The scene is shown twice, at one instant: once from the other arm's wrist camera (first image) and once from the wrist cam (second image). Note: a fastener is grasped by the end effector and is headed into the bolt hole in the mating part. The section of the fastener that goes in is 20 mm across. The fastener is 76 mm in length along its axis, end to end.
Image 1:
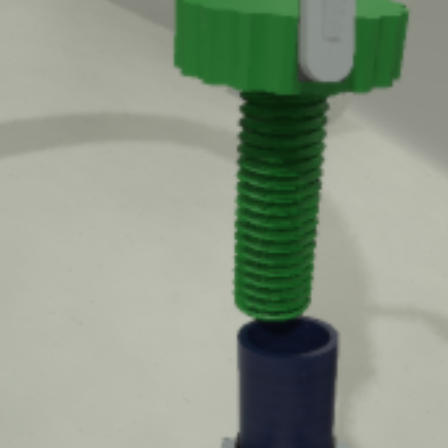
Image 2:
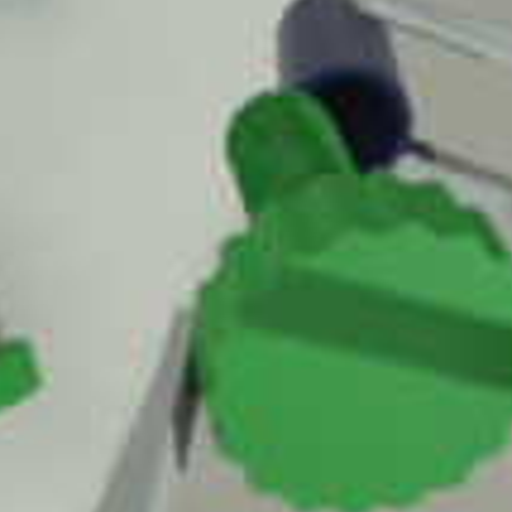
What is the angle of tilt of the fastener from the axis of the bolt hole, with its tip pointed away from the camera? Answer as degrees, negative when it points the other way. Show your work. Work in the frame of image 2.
If it were straight, the fastener would be seen about 25° from end-on
It's seen about 28° from end-on
Its rear end leans 28 - 25 = 3° further from the camera, so its tip points nearer to the camera
Final answer: -3
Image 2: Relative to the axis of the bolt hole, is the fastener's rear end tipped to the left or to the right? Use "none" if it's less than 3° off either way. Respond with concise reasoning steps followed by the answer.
Tip at (276, 136)
50 mm back along its center line: (337, 279)
If it were straight, that would be at (285, 278)
The difference has a component of 51.3 px to the right
At about 6.69 px/mm, that's 51.3 / 6.69 = 7.7 mm
Its rear end leans asin(7.7 / 50) = 9° that way, so its tip points to the left
Final answer: right
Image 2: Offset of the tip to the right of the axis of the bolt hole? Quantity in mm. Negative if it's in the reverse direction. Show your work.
Tip at (276, 136), bolt hole at (346, 126)
Gap along the axis ≈ 3.5 mm
Pushed straight in, it lands at (276, 128)
Its miss has a component of 70.4 px to the left
Scale that way ≈ 5.45 px/mm
Offset = 70.4 / 5.45 = 12.9 mm
Final answer: -12.9
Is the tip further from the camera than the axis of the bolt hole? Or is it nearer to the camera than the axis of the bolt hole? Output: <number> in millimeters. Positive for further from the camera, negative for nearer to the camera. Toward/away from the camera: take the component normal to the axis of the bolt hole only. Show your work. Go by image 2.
Image 2: tip at (276, 136), bolt hole at (346, 126)
Image 1: tip at (271, 301), bolt hole at (288, 335)
Let g be the gap along the axis, d the offset away from image 2's camera, and s the offset to the right in image 2
s ≈ -12.9 mm
In image 2 it looks -0.5 mm out along the axis: 0.42 g + 0.91 d + 0.06 s = -0.5
In image 1 it looks 8.5 mm out along the axis: 0.9 g - 0.19 d - 0.39 s = 8.5
Solving: g = 3.6 mm, d = -1.3 mm
Final answer: -1.3
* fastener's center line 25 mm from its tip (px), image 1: (277, 212)
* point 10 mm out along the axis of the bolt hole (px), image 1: (289, 297)
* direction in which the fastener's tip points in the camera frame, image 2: [-0.28, -0.54, 0.79]
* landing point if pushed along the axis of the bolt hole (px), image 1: (271, 314)
